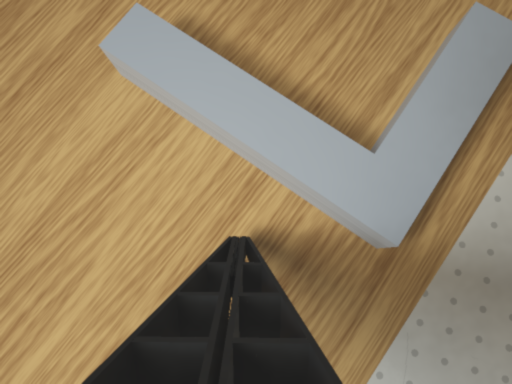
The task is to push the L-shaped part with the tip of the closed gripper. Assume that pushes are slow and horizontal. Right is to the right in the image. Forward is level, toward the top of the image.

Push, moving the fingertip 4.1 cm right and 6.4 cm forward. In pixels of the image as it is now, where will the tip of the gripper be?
(321, 116)

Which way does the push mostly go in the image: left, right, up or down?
up

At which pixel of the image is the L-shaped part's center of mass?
(323, 117)

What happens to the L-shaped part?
It slides along with almost no turn.
